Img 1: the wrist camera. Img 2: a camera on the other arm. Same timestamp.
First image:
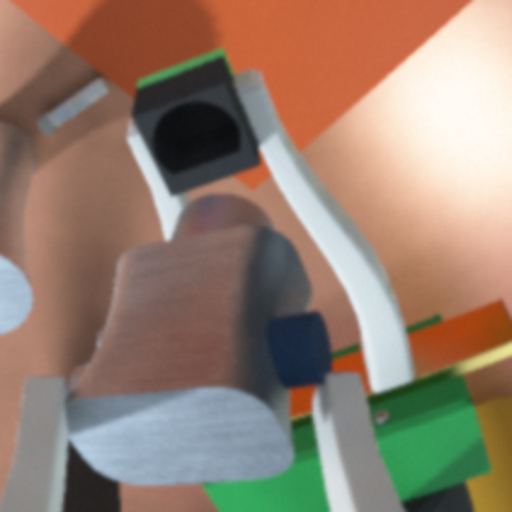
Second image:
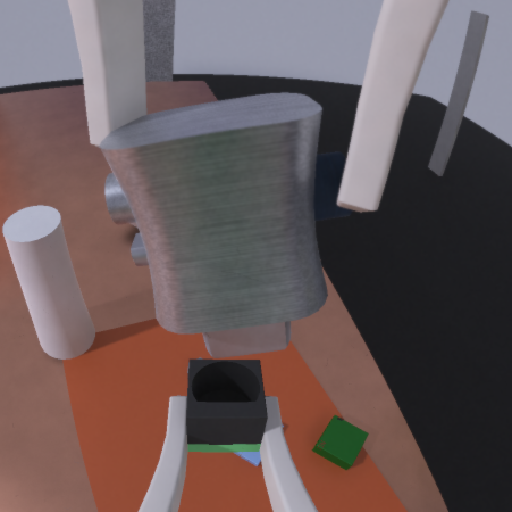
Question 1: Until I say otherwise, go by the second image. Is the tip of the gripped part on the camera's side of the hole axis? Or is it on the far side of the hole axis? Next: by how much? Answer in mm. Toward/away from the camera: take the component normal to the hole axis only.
camera's side, 7 mm

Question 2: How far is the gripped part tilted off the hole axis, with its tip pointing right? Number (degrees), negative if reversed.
11

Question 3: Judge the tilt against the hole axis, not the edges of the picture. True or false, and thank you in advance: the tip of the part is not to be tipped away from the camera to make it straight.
True

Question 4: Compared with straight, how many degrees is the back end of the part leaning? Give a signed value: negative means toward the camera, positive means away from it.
-3°

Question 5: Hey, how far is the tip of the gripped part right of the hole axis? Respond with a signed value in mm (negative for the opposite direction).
5
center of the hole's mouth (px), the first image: x=197, y=142
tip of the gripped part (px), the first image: x=226, y=231
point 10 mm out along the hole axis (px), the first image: x=196, y=161
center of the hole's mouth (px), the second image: x=225, y=386
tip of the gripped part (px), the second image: x=248, y=336
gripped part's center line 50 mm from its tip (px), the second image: x=215, y=149
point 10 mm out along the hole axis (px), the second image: x=227, y=367
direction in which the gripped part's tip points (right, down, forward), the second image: [0.16, 0.85, 0.50]
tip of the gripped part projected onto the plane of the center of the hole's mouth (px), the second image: x=239, y=405
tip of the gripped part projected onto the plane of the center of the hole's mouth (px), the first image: x=223, y=162

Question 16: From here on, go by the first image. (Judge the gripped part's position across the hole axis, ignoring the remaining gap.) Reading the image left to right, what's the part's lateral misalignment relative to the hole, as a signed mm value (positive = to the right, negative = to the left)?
+7 mm

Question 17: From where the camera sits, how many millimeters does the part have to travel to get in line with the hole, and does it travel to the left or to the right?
7 mm, to the left

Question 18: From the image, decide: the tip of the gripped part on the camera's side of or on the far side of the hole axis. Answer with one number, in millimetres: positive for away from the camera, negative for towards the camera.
6

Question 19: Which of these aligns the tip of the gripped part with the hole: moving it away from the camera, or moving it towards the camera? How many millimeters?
towards, 6 mm
